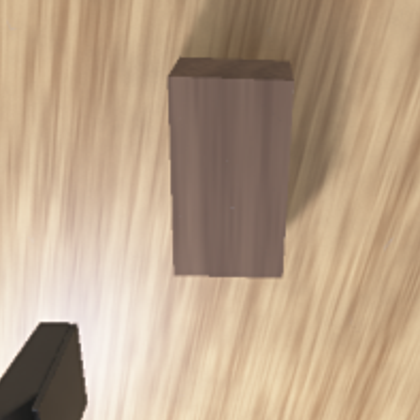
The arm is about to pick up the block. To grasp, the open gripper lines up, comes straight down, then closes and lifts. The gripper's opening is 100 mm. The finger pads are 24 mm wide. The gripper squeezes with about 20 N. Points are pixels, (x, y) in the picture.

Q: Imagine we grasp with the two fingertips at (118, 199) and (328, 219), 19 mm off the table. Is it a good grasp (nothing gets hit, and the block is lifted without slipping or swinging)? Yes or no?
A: Yes
